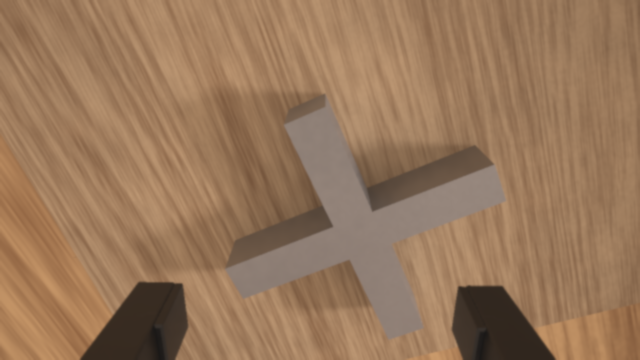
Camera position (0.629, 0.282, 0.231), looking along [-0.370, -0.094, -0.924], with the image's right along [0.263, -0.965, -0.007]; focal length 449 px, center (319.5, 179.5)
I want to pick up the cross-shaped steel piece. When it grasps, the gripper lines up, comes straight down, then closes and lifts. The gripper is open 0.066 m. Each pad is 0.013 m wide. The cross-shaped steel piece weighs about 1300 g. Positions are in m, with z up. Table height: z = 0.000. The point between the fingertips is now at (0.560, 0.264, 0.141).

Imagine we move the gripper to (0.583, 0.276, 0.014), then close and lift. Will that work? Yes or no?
No

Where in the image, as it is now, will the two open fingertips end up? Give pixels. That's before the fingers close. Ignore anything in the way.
(242, 96) and (378, 97)
